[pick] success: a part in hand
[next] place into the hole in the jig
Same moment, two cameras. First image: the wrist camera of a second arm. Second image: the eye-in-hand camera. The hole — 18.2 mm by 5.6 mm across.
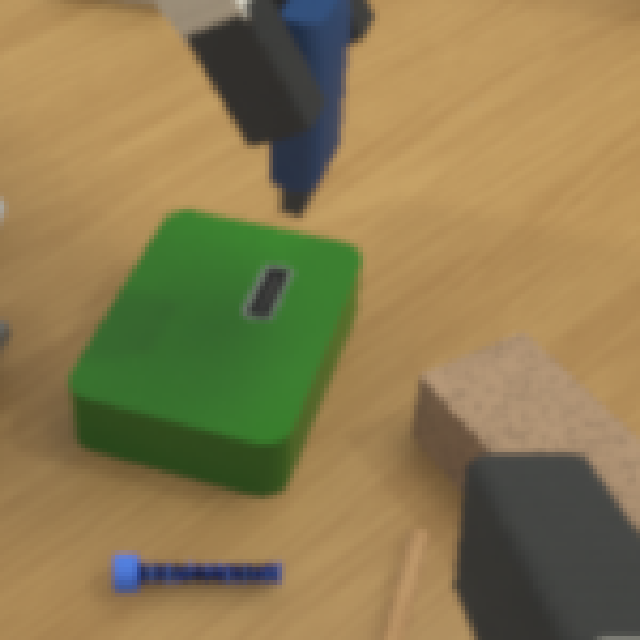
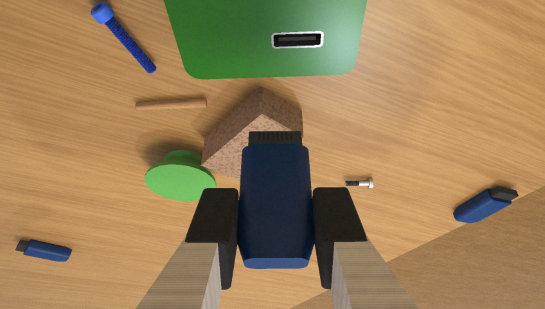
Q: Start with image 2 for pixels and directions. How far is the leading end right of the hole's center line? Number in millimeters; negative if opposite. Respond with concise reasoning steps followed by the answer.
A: Leading end at [275, 135], hole at [297, 40]
Gap along the axis ≈ 38.9 mm
Pushed straight in, it lands at [274, 60]
Its miss has a component of 23.4 px left
Scale that way ≈ 2.54 px/mm
Offset = 23.4 / 2.54 = 9.2 mm
Answer: -9.2

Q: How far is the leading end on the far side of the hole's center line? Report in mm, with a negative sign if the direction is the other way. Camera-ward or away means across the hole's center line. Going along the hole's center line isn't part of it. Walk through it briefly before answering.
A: Image 2: leading end at [275, 135], hole at [297, 40]
Image 1: leading end at [303, 191], hole at [268, 291]
Let g be the gap along the axis, d the offset away from image 2's camera, and s the offset to the right in image 2
s ≈ -9.2 mm
In image 2 it looks 30.4 mm out along the axis: 0.6 g + 0.8 d + 0.04 s = 30.4
In image 1 it looks 21.3 mm out along the axis: 0.74 g - 0.18 d + 0.64 s = 21.3
Solving: g = 39.0 mm, d = 9.2 mm
Answer: +9.2

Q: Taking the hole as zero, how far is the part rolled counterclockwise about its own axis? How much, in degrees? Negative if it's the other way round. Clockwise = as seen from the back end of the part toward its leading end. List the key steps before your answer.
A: Across its leading end, its midline runs from [249, 135] to [301, 135]
Matched to the hole, that would run from [249, 136] to [301, 134]
So it's rolled about 2° clockwise
Answer: -2
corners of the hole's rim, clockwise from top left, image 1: [268, 265], [290, 270], [267, 319], [245, 313]
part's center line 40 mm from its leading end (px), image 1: [312, 20]
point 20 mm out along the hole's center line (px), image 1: [270, 226]
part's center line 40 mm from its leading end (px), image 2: [275, 247]
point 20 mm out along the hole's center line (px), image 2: [299, 75]
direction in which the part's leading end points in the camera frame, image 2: [0.00, -0.81, 0.59]
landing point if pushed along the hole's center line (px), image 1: [296, 325]
